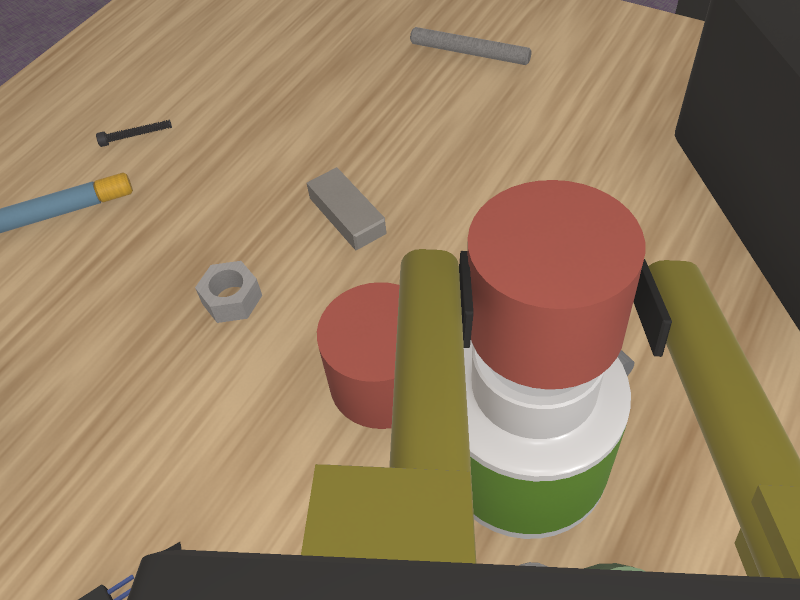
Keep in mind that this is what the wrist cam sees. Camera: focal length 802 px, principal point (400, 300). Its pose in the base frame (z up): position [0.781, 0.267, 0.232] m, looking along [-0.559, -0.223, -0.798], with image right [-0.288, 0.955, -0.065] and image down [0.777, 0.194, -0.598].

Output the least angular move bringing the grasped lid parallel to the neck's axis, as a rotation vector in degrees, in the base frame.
[-1, 2, 0]

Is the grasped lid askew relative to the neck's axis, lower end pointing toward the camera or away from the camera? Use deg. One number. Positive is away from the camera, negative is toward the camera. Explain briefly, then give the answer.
If it were straight, the grasped lid would be seen about 35° from end-on
It's seen about 37° from end-on
Its rear end leans 37 - 35 = 2° away from the camera, so its lower end points toward the camera
=> -2

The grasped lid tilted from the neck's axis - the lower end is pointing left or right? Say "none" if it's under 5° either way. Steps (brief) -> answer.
Lower end at (545, 324)
20 mm back along its center line: (551, 270)
If it were straight, that would be at (552, 272)
The difference has a component of 1.2 px left
At about 4.6 px/mm, that's 1.2 / 4.6 = 0.3 mm
Its rear end leans asin(0.3 / 20) = 1° that way, so its lower end points right
=> none

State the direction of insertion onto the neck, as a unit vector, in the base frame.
[0.00, 0.00, -1.00]

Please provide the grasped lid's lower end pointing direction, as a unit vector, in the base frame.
[0.03, 0.02, -1.00]

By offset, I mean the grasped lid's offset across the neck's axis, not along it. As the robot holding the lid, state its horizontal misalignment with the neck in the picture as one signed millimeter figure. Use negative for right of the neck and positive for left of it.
-0.7 mm

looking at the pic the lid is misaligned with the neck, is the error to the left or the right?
to the right

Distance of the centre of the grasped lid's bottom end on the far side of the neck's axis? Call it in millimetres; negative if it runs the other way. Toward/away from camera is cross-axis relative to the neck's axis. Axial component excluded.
1.0

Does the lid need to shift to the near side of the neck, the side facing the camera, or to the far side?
near

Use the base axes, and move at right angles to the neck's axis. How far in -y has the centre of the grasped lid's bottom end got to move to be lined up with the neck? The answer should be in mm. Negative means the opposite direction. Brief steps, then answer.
Move right ≈ -0.7 mm, along [-0.08, 1.00, 0.00]
Move away from the camera ≈ -1.0 mm, along [-1.00, -0.08, 0.00]
y: -0.7 × 1.0 + -1.0 × -0.08 = -0.6 mm
=> 0.6
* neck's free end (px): (539, 348)
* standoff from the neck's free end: 9.2 mm
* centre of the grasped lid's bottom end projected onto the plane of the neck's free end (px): (542, 345)
